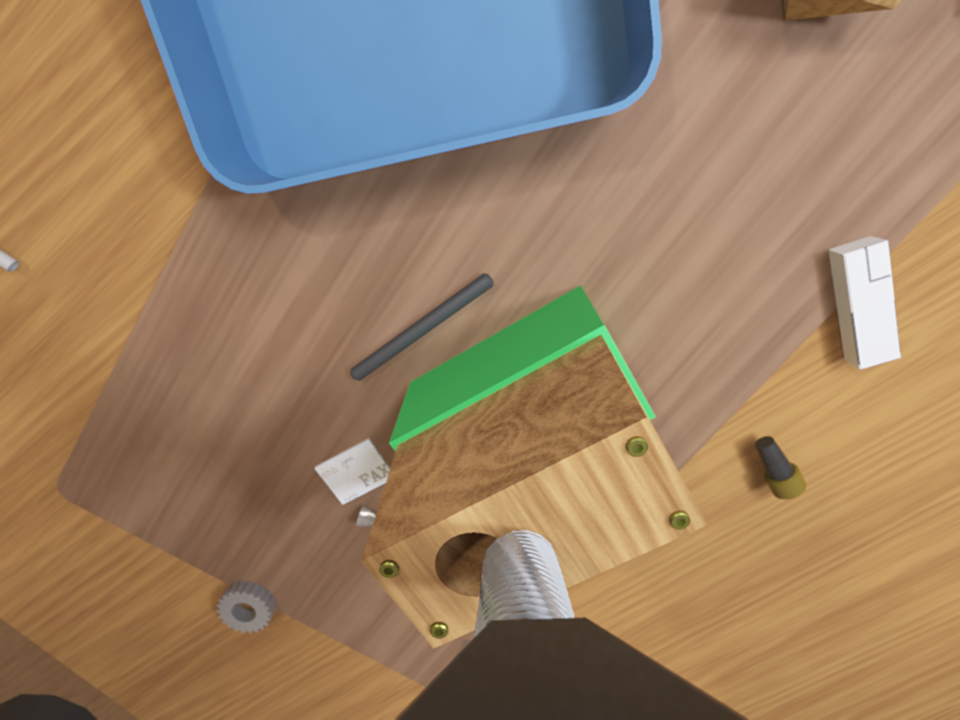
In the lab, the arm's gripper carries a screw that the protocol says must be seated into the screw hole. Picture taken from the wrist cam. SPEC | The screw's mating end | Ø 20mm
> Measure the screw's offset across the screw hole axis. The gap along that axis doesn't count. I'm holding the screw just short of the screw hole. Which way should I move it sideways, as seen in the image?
Left.

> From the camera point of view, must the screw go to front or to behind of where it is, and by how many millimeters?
To behind, 3.2 mm

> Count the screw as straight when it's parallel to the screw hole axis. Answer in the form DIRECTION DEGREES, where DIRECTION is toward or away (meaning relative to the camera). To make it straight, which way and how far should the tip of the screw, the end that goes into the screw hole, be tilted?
toward 22

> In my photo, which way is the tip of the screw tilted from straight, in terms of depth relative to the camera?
Away from the camera
